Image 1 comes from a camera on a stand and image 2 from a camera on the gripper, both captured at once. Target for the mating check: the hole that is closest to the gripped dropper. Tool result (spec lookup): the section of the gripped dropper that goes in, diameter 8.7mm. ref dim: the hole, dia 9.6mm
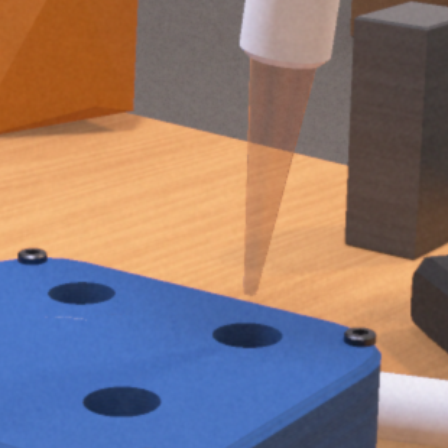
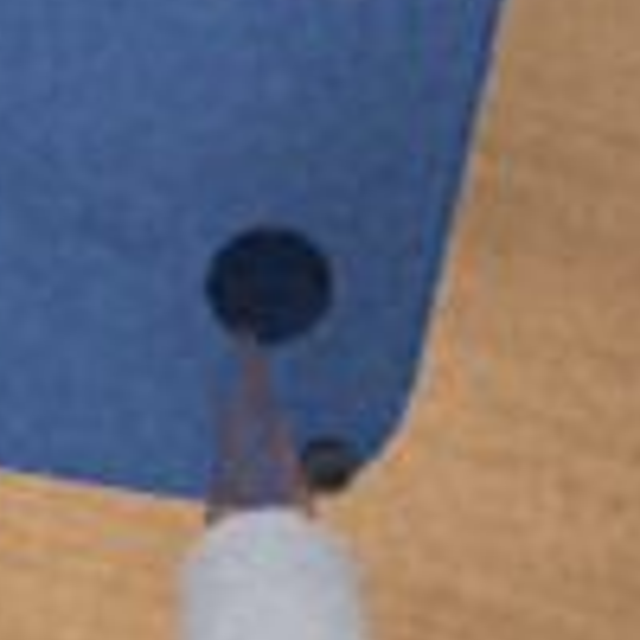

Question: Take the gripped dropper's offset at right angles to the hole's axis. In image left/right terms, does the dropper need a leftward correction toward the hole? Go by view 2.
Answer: No
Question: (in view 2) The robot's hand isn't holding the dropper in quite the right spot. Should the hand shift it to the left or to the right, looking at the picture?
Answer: It should shift it to the right.
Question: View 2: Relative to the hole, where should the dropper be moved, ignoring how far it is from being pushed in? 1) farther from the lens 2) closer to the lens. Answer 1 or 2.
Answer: 2
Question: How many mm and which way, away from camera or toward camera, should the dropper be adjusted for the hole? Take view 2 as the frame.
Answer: 1 mm toward the camera.
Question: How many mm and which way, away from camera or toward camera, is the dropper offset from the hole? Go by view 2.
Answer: 1 mm away from the camera.
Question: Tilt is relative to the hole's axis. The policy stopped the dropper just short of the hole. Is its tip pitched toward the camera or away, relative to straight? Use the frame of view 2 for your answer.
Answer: Its tip is pitched toward the camera.
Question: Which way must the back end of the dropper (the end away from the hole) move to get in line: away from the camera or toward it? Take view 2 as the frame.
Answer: Toward it
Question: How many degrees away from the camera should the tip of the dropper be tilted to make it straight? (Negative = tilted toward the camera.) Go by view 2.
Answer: 6°
